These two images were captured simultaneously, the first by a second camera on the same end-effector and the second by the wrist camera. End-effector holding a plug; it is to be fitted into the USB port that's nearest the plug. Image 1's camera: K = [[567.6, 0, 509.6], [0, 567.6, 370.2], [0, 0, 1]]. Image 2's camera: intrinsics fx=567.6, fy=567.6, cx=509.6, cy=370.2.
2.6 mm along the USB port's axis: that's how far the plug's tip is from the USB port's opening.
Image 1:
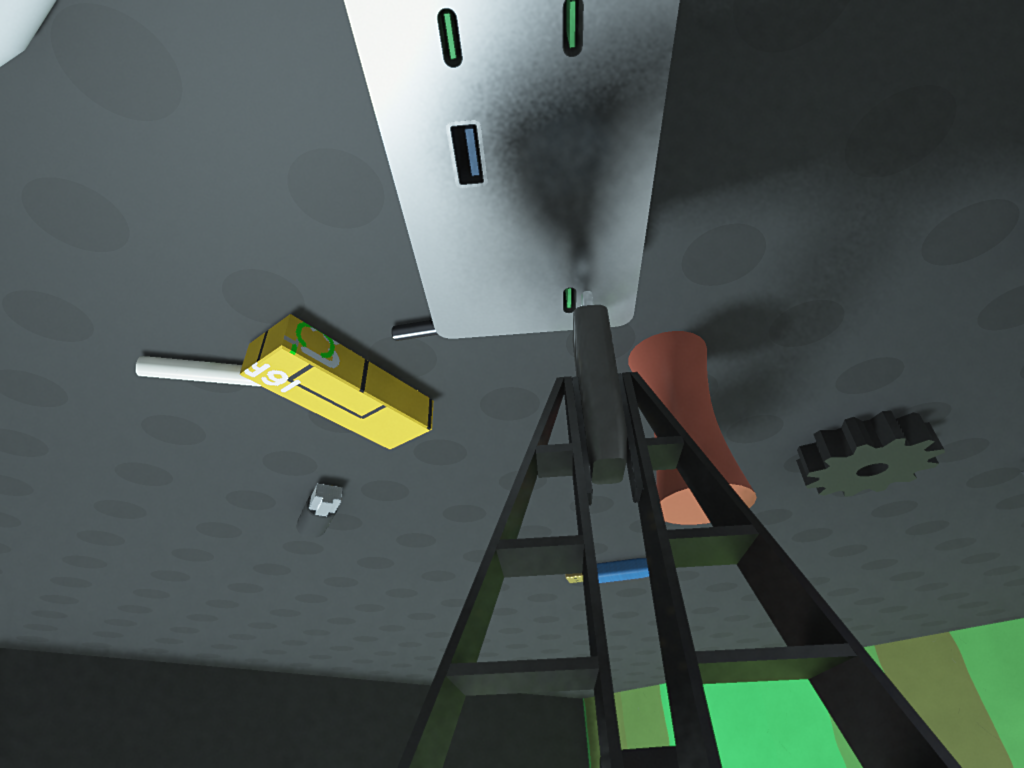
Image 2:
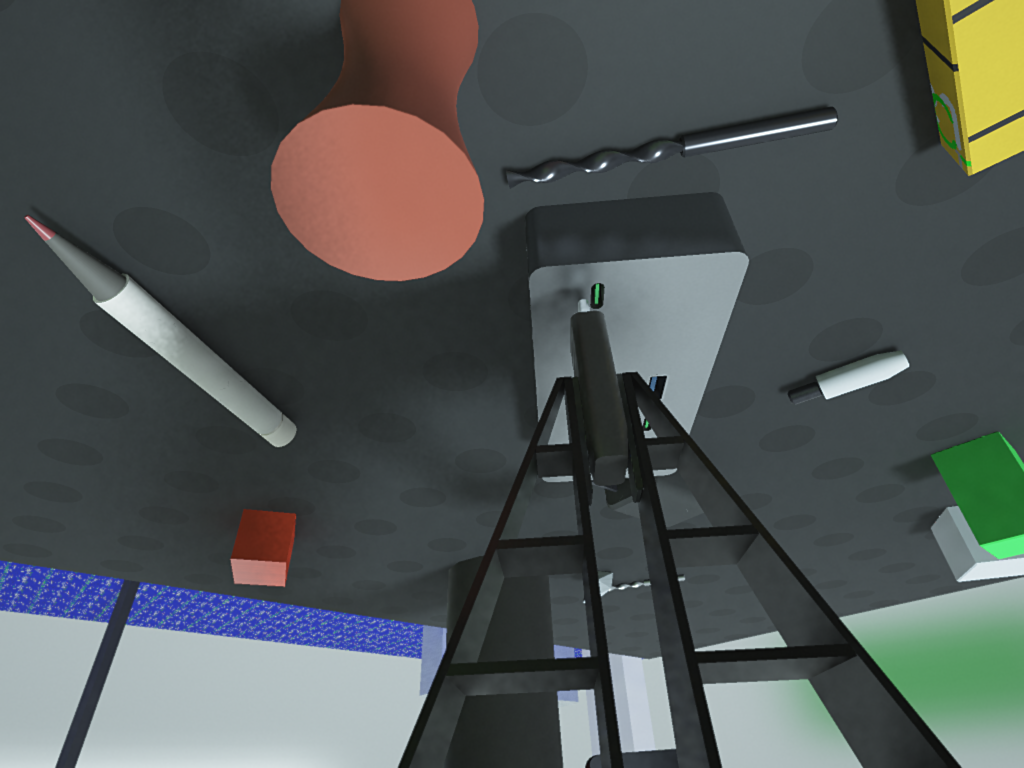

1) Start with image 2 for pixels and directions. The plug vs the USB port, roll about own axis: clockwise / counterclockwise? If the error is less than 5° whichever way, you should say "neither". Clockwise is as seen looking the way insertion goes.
neither
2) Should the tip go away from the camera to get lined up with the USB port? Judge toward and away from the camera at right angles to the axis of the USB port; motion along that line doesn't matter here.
no
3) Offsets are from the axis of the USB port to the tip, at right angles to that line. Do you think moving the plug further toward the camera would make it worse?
No
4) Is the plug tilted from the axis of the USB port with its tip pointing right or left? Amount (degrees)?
1° left
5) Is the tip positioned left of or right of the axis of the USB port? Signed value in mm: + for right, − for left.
-4.0
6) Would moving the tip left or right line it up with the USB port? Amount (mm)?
4.0 mm right
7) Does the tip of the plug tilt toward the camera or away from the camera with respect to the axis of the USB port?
away
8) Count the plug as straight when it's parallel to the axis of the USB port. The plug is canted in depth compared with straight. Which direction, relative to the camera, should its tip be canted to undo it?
Toward the camera
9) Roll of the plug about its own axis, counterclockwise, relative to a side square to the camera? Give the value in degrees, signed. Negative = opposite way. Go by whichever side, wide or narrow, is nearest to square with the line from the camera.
-8
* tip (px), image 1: [586, 302]
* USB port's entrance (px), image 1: [569, 300]
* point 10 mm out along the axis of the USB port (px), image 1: [573, 331]
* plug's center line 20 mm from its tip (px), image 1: [595, 370]
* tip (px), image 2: [582, 310]
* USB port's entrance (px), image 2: [597, 296]
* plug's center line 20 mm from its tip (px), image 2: [593, 374]
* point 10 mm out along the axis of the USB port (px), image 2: [602, 327]
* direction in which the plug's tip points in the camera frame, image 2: [-0.04, -0.77, 0.63]
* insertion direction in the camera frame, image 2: [-0.03, -0.80, 0.60]
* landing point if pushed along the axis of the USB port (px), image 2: [581, 302]
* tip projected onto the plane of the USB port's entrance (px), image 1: [585, 294]
